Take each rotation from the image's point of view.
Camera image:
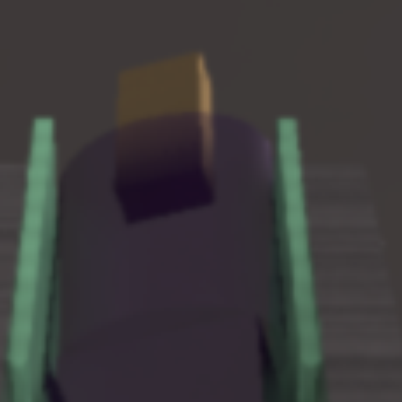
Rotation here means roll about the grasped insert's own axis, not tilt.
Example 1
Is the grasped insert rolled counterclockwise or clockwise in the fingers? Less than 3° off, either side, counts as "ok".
Counterclockwise
